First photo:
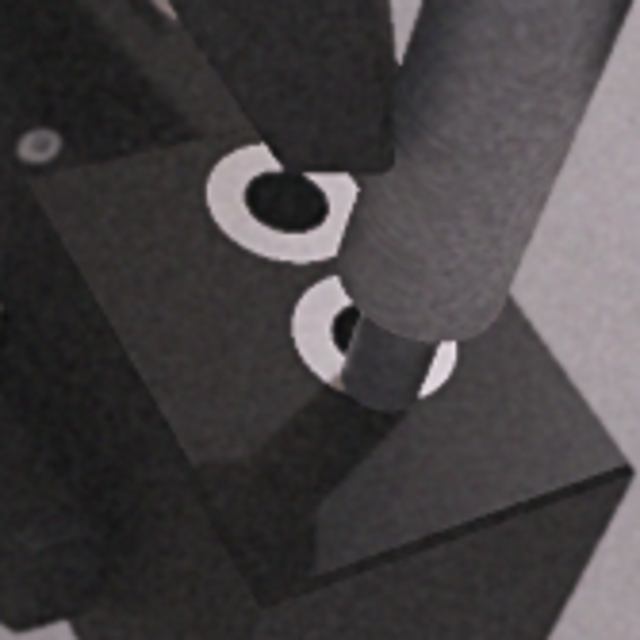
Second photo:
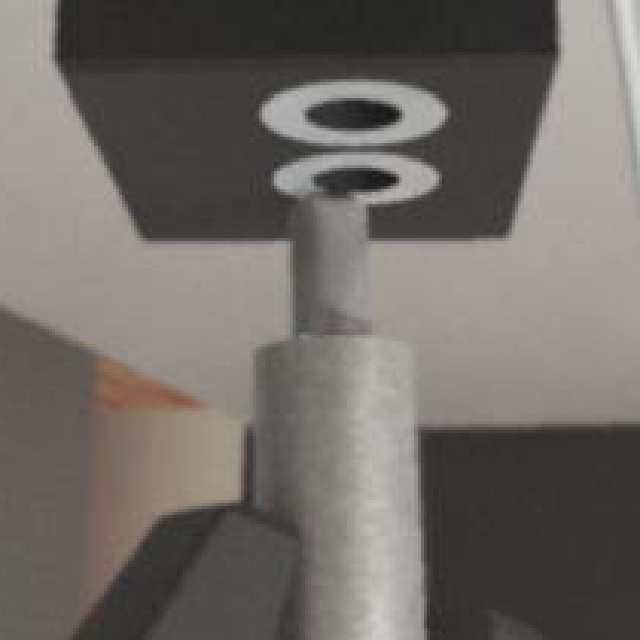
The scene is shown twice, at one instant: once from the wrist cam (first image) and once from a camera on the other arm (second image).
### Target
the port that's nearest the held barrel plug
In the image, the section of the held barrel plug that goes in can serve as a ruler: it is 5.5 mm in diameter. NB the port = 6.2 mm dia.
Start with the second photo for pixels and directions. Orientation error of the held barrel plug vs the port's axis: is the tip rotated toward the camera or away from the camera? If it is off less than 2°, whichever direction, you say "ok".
ok

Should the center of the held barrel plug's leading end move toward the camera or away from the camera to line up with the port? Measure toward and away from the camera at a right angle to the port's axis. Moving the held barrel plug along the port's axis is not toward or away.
Toward

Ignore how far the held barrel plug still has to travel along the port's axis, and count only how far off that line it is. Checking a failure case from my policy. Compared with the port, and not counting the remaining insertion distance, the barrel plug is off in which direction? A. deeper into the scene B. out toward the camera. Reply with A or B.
A

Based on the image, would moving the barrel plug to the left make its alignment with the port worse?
Yes

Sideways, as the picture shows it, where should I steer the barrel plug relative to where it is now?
Further right

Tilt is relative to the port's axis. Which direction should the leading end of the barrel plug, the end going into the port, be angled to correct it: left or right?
right
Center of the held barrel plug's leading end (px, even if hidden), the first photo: (378, 386)
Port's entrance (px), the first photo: (375, 336)
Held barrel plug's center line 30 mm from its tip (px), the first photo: (507, 50)
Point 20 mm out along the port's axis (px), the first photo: (446, 127)
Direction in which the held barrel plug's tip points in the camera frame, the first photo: [-0.27, 0.65, 0.71]
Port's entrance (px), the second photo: (356, 179)
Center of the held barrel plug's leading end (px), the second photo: (327, 199)
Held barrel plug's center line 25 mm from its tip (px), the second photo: (338, 564)
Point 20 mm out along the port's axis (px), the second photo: (357, 475)
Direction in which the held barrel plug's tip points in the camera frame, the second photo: [-0.03, -0.94, 0.35]
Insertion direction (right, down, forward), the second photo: [0.00, -0.94, 0.34]
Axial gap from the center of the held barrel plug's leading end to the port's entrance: 0 mm
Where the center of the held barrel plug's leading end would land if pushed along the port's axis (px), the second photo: (327, 197)
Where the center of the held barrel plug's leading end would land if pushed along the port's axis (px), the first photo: (377, 388)

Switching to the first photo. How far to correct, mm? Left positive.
1 mm
